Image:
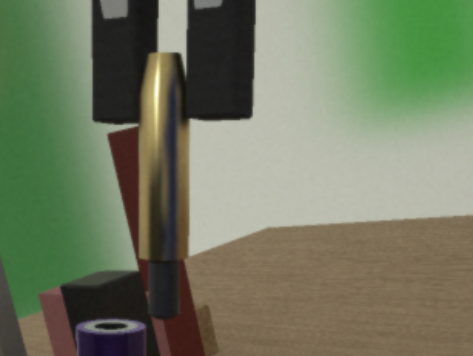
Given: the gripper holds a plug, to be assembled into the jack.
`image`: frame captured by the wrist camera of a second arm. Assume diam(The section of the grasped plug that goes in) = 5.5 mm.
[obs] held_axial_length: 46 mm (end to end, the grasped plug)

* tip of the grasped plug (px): (163, 317)
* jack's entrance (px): (110, 326)
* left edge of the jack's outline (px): (94, 326)
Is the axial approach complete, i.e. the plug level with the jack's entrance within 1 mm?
yes
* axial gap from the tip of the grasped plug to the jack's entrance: 0.6 mm
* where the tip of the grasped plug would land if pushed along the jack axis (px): (163, 320)
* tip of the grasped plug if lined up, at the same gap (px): (110, 323)
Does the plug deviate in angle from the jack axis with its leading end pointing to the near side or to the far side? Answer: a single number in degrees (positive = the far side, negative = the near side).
0.0
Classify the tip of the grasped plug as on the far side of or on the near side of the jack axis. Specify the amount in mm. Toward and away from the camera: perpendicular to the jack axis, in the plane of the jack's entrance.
far side, 4.5 mm
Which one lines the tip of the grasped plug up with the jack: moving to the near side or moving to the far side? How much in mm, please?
near side, 4.5 mm
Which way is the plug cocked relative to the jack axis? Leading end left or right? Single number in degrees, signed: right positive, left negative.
0.0
